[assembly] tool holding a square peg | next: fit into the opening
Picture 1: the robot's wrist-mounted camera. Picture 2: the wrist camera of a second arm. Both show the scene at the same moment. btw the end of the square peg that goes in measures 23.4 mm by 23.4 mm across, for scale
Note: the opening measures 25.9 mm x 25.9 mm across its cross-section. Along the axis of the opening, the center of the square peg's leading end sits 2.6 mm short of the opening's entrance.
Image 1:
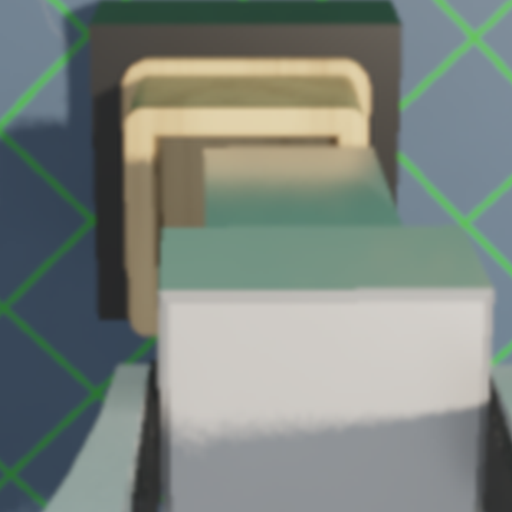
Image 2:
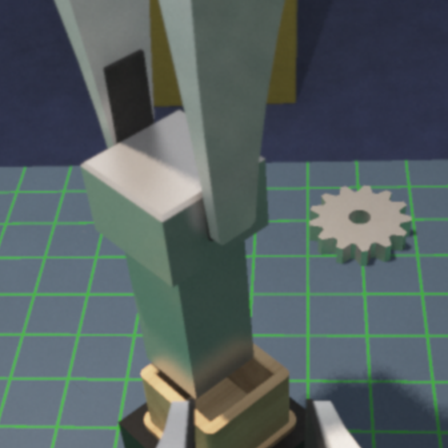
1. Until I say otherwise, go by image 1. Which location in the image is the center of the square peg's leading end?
[287, 228]
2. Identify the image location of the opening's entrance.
[246, 225]
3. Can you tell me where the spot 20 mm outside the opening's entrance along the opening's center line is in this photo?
[246, 270]
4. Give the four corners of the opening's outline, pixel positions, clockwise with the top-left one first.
[154, 136], [338, 136], [334, 310], [157, 310]
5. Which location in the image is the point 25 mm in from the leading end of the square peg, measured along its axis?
[297, 287]
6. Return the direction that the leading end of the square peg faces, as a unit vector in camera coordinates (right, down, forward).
[-0.03, -0.32, 0.95]
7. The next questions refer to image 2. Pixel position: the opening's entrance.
[214, 373]
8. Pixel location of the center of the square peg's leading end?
[200, 357]
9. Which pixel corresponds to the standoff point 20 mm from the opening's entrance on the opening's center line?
[209, 328]
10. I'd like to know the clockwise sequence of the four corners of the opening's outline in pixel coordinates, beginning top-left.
[155, 372], [217, 329], [274, 373], [210, 421]
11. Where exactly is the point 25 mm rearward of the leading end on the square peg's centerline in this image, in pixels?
[191, 299]
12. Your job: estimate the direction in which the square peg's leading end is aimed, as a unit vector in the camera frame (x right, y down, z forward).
[0.09, 0.68, 0.73]
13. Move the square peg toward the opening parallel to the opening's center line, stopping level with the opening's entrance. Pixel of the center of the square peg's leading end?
[201, 363]
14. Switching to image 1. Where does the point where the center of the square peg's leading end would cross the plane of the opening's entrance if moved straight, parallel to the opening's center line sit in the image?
[287, 222]
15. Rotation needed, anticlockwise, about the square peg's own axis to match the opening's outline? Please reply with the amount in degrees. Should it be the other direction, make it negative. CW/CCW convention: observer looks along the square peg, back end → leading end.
0.0
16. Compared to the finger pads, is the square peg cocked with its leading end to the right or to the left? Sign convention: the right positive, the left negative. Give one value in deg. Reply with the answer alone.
-1.5
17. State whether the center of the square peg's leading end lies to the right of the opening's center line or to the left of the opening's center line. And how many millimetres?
5.9 mm right
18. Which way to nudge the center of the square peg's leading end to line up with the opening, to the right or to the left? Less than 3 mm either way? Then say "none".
Left
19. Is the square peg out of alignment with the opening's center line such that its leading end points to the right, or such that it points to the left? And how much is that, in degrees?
1.5° left
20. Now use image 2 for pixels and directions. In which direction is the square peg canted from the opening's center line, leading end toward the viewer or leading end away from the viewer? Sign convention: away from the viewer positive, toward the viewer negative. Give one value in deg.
-1.2
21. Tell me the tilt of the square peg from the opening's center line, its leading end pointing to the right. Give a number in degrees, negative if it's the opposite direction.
0.8
